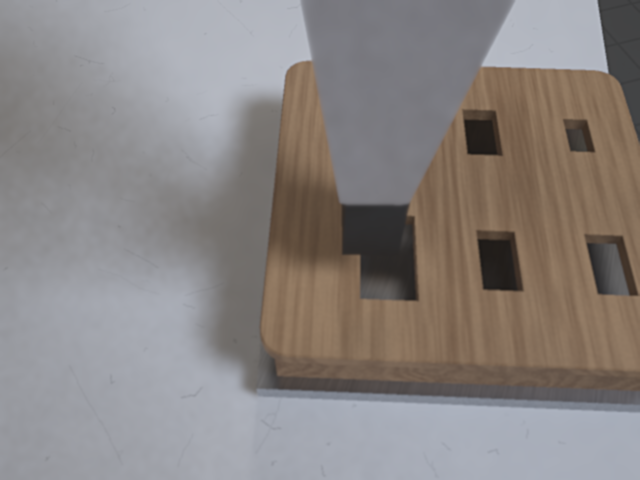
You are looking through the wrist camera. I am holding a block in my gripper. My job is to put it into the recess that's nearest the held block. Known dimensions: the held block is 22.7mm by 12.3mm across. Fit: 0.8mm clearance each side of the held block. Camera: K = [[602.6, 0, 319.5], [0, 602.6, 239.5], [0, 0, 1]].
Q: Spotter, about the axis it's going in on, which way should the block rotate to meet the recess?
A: Clockwise
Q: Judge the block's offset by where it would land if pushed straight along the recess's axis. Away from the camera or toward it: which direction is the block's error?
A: Away from the camera.
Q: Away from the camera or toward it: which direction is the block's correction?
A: Toward the camera.
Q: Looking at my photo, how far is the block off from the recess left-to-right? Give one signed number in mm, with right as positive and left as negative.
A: -6.4 mm
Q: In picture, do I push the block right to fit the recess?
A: Yes
